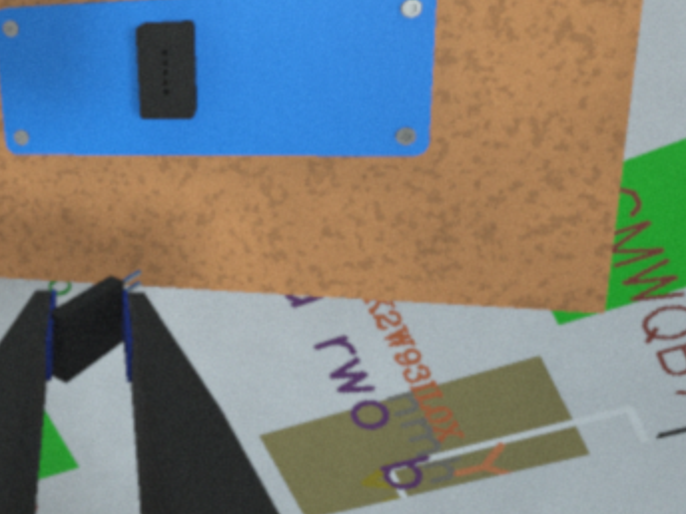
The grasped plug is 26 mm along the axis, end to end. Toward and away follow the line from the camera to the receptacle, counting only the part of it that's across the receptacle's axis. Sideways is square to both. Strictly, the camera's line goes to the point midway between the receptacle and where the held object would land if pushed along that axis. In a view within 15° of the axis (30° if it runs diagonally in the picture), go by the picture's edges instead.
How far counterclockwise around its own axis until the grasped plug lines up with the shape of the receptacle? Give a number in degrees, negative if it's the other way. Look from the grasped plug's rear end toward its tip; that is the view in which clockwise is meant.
4
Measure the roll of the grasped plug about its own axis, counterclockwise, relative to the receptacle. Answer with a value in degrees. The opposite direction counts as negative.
-4
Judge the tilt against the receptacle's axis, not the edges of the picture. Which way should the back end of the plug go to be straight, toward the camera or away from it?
Toward the camera, by 10°.
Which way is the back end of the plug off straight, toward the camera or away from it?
Away from the camera, by 10°.
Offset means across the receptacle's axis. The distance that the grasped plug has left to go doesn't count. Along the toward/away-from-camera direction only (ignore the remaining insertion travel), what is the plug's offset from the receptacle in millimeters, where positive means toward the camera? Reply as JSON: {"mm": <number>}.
{"mm": -36.8}
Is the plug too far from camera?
Yes
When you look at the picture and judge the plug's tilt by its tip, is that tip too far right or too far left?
The tip is too far right.
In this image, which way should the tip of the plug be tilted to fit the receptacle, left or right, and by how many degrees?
Left, 24 degrees
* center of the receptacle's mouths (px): [165, 72]
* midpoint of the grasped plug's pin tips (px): [139, 293]
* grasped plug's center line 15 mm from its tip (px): [94, 323]
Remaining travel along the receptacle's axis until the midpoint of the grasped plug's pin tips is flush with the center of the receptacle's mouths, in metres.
Hard to tell when looking along the axis: roughly 0.0280 to 0.0460 m. A look from the side would settle it.
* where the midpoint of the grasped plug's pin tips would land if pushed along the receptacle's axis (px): [164, 219]
